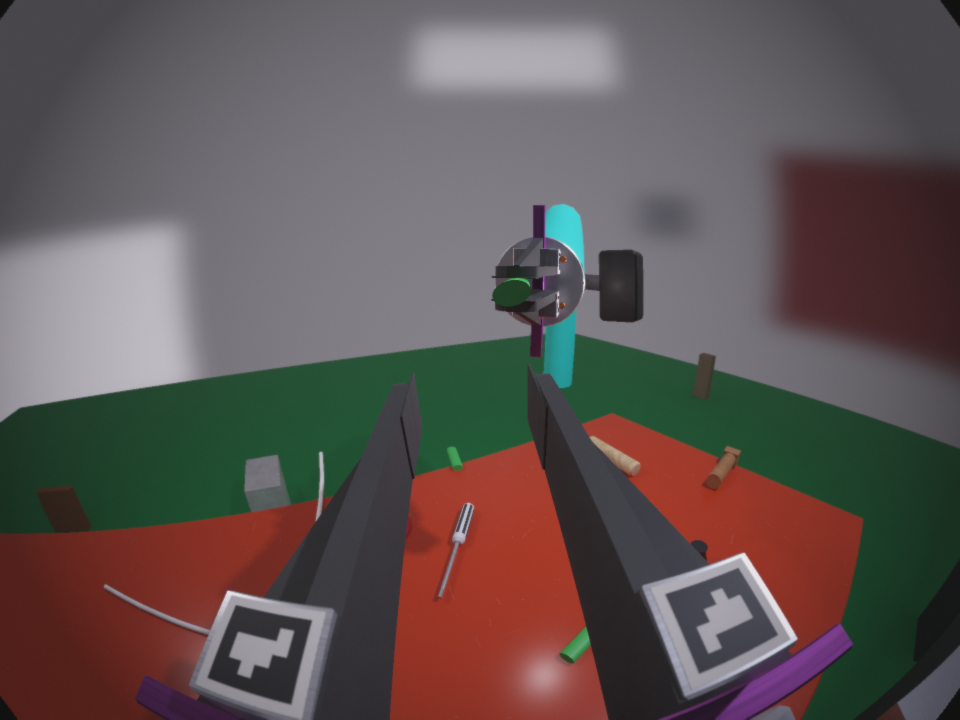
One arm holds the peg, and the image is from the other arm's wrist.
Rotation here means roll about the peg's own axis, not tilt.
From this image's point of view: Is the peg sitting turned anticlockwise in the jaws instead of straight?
Yes

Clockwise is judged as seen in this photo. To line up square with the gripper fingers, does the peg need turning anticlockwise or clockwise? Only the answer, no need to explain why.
Clockwise

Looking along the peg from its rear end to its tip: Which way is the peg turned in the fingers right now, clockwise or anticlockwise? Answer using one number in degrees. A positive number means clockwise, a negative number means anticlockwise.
15.4
